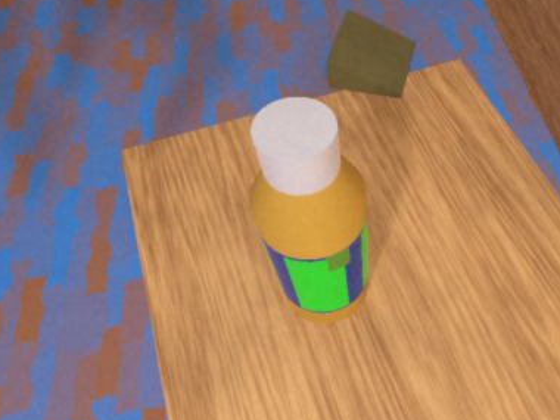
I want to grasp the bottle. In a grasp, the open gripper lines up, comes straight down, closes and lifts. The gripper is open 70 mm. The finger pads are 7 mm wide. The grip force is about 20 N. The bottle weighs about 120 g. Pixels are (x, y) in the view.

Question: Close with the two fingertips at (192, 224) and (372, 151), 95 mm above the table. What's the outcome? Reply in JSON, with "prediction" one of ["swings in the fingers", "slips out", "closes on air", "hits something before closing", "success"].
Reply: {"prediction": "success"}
